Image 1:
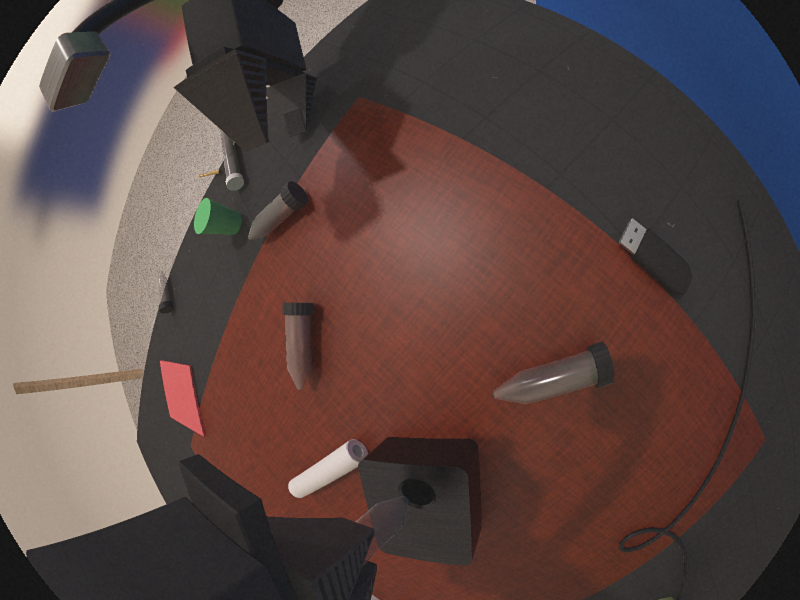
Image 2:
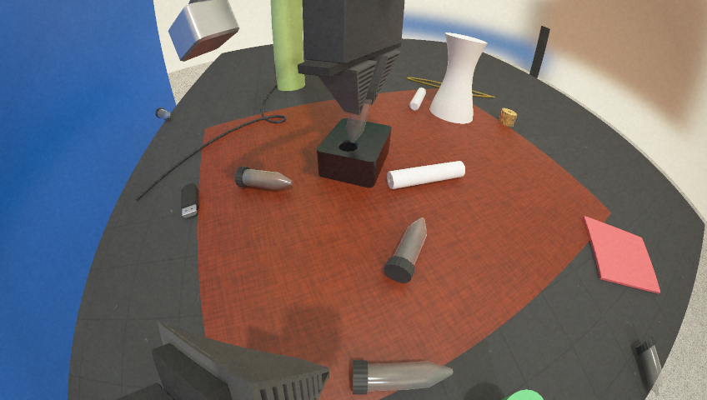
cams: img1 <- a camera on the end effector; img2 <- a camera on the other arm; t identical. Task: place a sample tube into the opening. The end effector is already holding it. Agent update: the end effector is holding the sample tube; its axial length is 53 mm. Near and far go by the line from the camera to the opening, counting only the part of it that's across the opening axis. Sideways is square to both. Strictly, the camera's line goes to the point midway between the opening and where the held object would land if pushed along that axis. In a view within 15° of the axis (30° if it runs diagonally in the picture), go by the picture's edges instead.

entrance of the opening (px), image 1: (416, 494)
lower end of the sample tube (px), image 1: (405, 498)
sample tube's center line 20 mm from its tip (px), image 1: (379, 524)
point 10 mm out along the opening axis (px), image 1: (408, 506)
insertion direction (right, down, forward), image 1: [0.39, 0.00, 0.92]
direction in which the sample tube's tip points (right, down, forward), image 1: [0.54, -0.06, 0.84]
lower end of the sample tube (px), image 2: (351, 141)
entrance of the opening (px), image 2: (348, 145)
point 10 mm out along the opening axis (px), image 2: (348, 136)
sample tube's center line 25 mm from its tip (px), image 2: (357, 117)
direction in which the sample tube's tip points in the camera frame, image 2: [-0.20, 0.69, 0.69]
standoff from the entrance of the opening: 5 mm
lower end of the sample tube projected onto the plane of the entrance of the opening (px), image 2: (351, 146)
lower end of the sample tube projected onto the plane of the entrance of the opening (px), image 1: (409, 492)
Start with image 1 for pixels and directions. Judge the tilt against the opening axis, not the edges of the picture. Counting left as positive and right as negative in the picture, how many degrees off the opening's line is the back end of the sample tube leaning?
7°
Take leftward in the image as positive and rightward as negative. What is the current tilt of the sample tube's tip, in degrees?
-7°
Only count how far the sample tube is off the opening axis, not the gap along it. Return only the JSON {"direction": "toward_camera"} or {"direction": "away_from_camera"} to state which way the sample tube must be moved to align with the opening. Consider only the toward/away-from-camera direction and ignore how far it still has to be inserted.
{"direction": "toward_camera"}
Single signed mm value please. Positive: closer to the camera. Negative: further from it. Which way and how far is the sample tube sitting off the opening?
-2
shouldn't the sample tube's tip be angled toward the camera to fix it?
no
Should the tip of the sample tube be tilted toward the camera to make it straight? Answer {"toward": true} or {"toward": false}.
{"toward": false}
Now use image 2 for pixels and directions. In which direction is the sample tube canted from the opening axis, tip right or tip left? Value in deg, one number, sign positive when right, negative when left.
-10
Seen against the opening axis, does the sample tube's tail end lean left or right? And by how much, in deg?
right, 10°
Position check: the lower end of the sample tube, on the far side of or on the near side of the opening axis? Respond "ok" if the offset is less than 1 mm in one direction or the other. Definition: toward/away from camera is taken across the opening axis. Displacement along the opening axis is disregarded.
near side
